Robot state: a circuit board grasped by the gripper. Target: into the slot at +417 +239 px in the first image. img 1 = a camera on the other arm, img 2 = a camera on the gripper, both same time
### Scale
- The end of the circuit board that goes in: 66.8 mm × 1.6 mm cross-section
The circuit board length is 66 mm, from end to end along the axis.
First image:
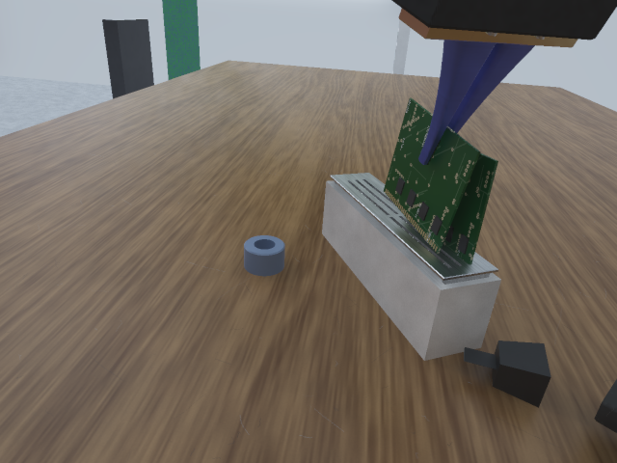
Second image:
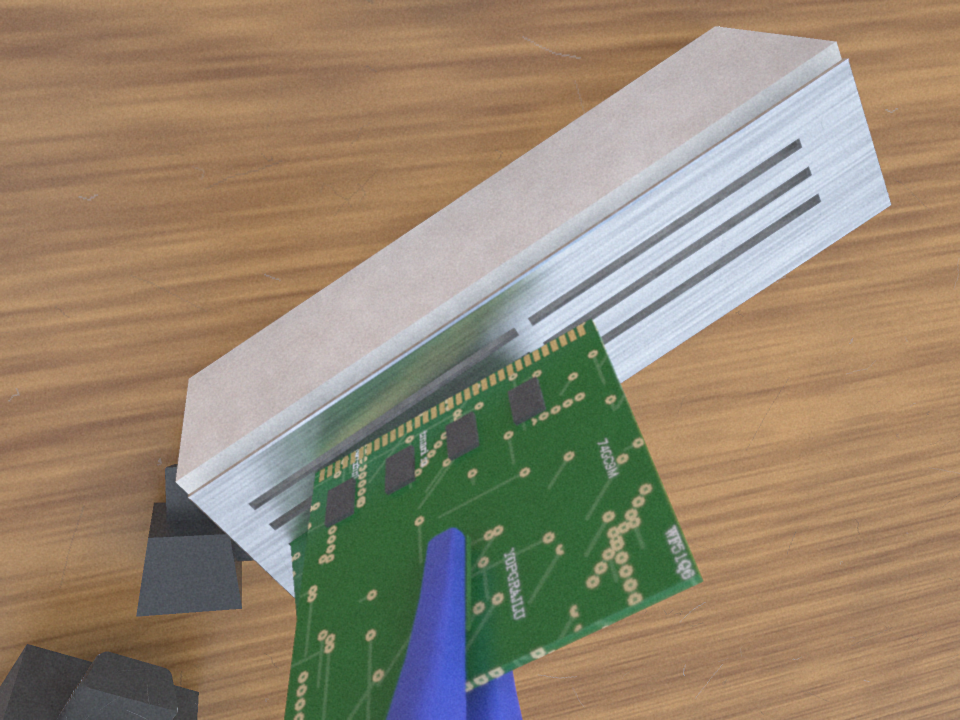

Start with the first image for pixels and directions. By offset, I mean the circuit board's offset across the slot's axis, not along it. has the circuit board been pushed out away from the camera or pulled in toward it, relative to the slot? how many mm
pushed out away from the camera, 12.3 mm

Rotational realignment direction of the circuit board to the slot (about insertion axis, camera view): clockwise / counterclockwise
clockwise

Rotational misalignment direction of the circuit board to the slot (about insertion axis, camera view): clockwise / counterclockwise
counterclockwise

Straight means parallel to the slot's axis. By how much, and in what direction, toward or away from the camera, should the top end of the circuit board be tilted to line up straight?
9° away from the camera

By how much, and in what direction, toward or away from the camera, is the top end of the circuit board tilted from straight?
9° toward the camera

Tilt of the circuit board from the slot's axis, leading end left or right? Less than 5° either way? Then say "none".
left

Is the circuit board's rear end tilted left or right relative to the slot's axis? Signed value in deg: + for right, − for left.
7

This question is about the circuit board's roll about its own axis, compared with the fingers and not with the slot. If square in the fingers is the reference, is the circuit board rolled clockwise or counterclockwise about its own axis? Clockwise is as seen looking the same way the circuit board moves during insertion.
clockwise

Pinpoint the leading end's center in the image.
(408, 219)

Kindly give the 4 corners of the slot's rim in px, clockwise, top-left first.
(389, 217), (392, 217), (451, 266), (447, 267)

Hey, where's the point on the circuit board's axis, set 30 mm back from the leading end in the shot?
(422, 179)

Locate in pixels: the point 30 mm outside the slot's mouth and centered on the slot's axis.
(426, 194)

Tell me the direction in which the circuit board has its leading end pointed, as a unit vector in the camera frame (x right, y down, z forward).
[-0.14, 0.78, 0.61]

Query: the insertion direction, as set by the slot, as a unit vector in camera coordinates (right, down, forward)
[-0.06, 0.89, 0.45]

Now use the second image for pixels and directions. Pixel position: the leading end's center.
(449, 401)

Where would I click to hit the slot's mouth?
(383, 419)

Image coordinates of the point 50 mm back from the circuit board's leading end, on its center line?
(468, 590)

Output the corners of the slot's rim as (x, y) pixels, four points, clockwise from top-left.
(250, 502), (511, 328), (516, 336), (257, 509)

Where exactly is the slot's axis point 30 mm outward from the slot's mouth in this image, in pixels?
(408, 501)

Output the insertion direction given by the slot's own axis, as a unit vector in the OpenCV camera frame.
[-0.26, -0.42, 0.87]

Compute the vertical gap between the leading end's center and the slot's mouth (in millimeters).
6.8 mm

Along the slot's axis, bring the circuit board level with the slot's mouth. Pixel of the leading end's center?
(442, 386)

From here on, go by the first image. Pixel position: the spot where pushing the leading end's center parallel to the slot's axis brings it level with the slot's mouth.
(407, 229)

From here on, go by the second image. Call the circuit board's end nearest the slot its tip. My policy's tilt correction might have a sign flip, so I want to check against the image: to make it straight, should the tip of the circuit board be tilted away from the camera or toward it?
The tip should be tilted away from the camera.

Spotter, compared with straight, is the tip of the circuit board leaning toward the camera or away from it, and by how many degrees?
Toward the camera, 3°

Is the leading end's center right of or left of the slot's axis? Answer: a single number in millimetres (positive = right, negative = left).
14.1
